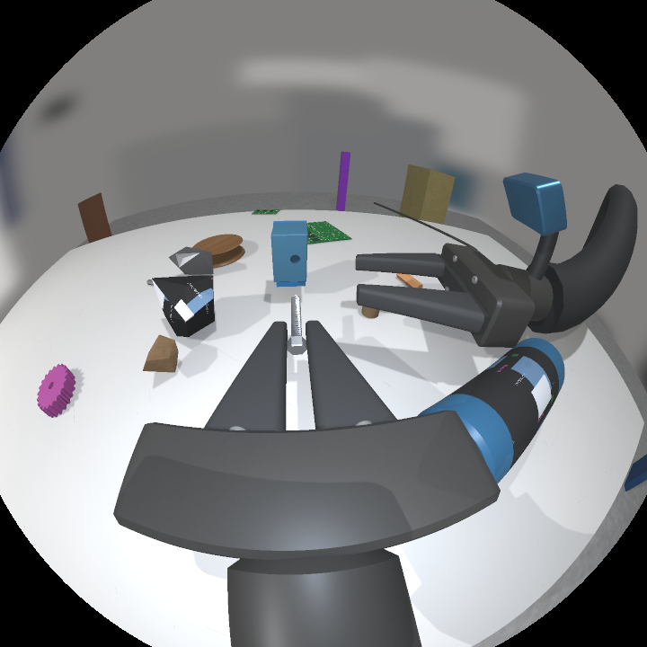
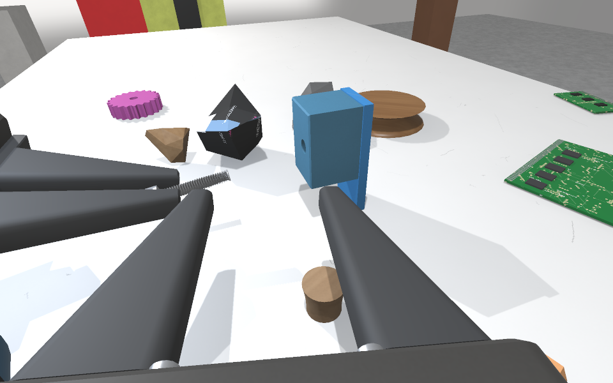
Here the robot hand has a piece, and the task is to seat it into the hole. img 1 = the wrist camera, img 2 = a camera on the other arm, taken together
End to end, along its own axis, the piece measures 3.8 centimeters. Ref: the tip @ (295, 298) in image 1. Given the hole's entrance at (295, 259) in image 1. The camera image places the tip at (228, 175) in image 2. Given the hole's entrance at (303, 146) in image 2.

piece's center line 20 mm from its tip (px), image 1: (296, 323)
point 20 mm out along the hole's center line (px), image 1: (295, 272)
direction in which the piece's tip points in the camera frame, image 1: [-0.10, -0.77, 0.63]
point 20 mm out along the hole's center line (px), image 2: (264, 153)
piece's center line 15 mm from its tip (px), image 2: (198, 184)
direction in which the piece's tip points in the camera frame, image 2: [0.93, -0.31, 0.17]
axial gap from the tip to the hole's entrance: 38.2 mm
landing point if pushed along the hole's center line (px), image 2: (304, 160)
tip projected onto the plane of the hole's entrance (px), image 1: (295, 268)
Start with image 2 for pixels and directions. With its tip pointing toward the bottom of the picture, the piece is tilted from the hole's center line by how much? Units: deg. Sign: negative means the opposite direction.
-6
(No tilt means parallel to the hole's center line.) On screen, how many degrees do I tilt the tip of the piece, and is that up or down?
6°, down
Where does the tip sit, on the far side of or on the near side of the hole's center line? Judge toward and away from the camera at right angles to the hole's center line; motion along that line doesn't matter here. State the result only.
far side
